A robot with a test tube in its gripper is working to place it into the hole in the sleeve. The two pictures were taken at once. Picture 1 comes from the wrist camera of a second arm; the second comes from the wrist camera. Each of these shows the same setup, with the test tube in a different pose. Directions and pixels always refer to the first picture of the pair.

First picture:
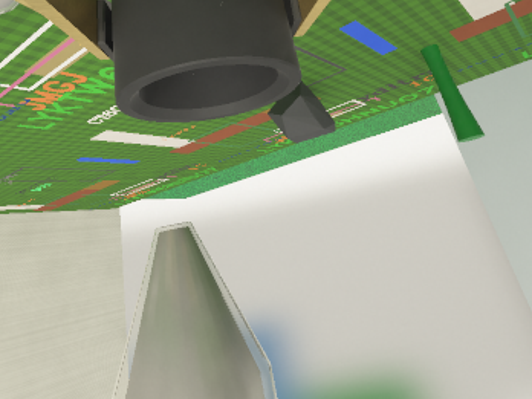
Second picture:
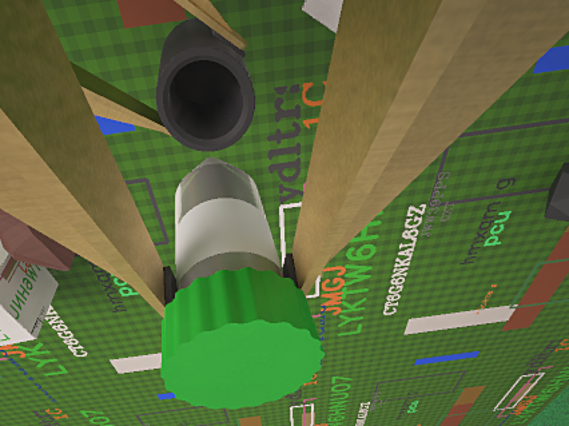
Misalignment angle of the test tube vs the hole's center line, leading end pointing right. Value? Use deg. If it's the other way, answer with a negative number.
-2
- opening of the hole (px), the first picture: (210, 96)

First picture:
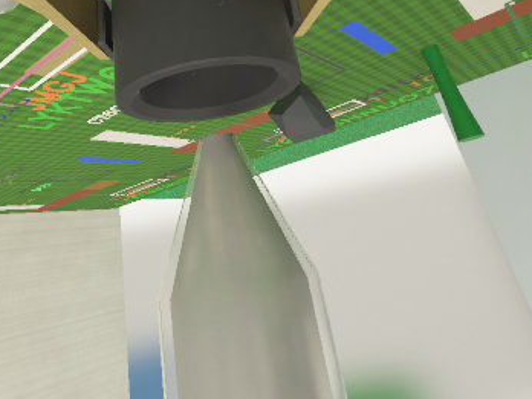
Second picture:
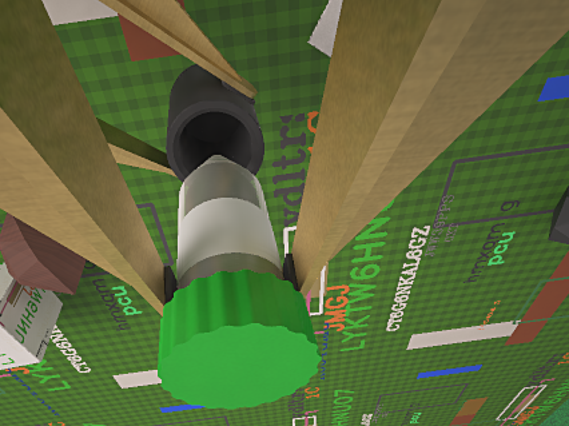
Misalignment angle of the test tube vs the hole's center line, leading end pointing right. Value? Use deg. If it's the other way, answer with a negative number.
0
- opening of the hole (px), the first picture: (210, 96)
